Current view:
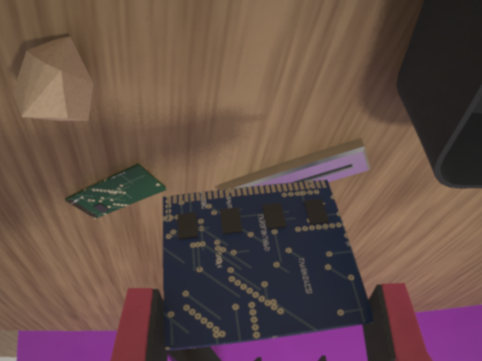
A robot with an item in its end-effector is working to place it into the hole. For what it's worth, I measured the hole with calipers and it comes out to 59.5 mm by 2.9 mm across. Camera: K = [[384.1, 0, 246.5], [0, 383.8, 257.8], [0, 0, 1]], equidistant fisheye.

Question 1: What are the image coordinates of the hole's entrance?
(297, 182)
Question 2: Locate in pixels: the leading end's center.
(246, 188)
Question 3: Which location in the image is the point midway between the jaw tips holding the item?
(267, 302)
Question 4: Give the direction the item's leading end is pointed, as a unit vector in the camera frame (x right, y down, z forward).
[-0.13, -0.83, 0.55]
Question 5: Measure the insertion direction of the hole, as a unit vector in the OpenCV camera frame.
[-0.10, -0.91, 0.41]
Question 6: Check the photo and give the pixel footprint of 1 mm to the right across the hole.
1.9
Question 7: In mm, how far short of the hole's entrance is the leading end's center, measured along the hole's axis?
37.4 mm
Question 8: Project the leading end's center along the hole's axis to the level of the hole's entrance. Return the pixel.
(237, 113)
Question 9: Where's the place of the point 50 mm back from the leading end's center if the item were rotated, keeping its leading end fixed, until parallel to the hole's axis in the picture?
(262, 329)
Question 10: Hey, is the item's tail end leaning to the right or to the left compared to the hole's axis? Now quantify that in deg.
right, 3 deg
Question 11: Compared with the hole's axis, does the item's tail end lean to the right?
yes
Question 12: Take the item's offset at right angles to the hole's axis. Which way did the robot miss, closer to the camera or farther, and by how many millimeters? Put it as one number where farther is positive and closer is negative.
-57.1 mm
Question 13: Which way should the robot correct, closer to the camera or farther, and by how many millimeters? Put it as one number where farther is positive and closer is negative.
+57.1 mm
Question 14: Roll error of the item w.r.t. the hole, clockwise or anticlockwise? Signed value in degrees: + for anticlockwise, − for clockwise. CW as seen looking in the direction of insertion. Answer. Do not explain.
-25
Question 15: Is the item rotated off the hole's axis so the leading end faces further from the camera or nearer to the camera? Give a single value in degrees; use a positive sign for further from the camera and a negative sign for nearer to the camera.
9
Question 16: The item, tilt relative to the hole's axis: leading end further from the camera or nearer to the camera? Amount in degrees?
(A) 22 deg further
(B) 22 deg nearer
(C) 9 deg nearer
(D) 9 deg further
D
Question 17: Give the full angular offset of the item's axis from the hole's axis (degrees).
9 deg
